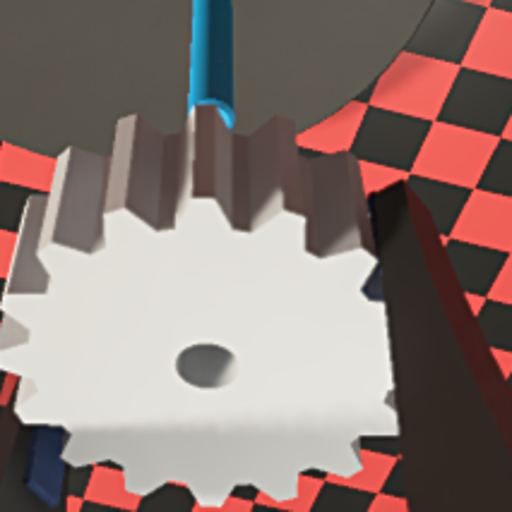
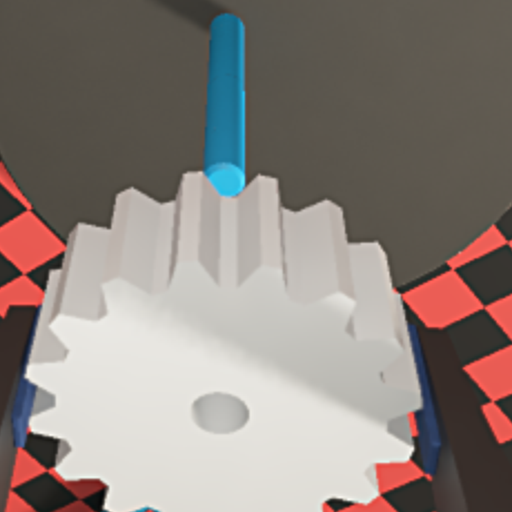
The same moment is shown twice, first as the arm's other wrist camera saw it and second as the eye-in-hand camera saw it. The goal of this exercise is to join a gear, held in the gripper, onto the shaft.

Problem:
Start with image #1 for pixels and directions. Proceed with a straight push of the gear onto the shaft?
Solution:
Yes. It's lined up and straight, so guide it straight on.
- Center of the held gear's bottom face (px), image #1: x=209, y=261
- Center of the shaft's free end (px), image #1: x=211, y=121
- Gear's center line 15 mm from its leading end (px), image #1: x=207, y=362
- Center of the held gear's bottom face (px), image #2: x=221, y=314
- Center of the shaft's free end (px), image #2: x=223, y=183
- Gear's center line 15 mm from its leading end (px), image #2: x=219, y=409
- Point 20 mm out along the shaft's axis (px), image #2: x=222, y=273
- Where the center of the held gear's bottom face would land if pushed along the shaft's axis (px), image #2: x=223, y=183
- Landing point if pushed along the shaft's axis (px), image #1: x=211, y=121
